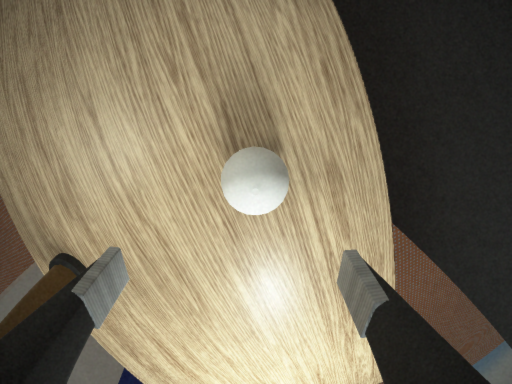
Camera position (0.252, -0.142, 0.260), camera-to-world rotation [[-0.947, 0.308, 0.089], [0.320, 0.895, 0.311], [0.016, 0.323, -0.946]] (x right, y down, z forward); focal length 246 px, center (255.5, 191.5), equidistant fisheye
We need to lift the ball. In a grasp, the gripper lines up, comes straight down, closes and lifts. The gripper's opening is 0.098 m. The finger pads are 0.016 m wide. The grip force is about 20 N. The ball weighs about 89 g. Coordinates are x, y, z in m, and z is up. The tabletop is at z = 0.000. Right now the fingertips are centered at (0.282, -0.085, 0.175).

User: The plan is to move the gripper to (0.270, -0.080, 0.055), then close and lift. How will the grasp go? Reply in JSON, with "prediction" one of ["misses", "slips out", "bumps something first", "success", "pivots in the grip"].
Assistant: {"prediction": "slips out"}

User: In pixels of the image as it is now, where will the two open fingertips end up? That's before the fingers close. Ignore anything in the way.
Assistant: (200, 186) and (310, 186)
